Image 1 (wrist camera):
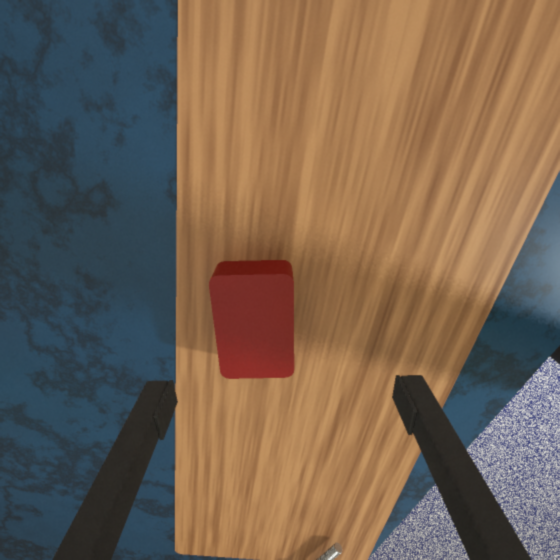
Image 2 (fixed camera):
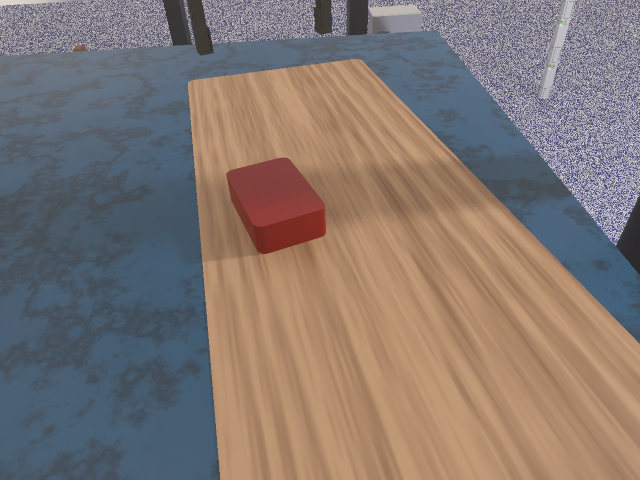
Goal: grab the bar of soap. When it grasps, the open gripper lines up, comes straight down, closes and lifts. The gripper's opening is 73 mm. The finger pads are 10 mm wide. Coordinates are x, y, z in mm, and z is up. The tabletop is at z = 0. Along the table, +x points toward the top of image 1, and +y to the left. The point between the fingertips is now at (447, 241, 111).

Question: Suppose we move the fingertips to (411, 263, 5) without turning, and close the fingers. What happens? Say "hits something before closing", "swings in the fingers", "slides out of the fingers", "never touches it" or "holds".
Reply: holds

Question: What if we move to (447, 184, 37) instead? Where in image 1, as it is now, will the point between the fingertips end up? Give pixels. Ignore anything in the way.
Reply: (386, 289)

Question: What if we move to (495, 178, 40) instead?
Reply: (415, 200)
